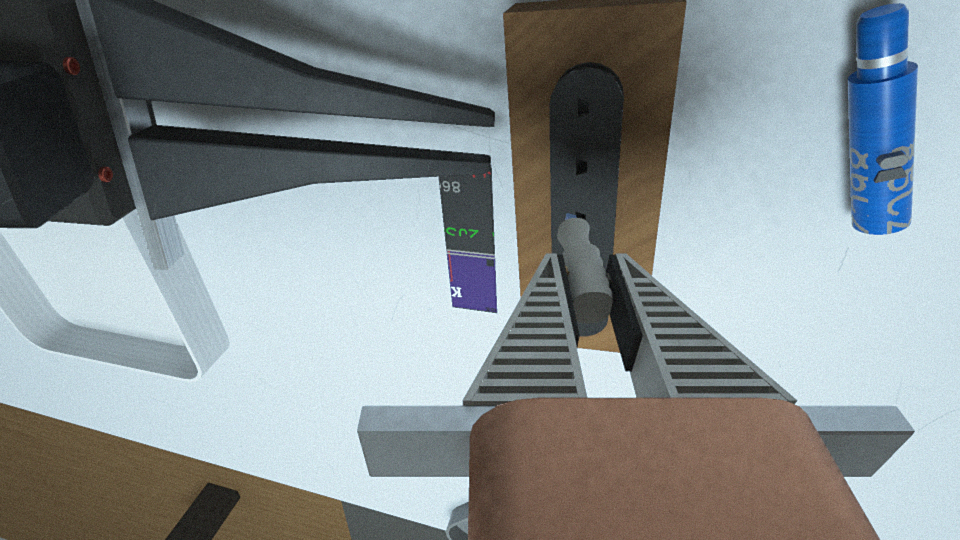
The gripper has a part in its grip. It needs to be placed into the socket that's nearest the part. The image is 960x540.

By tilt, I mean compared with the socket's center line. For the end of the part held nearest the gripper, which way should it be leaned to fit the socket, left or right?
left
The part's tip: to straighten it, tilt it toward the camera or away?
Away, by 2°.
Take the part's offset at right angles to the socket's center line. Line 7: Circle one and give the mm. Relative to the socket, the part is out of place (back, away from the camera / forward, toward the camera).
Back, away from the camera, 4 mm
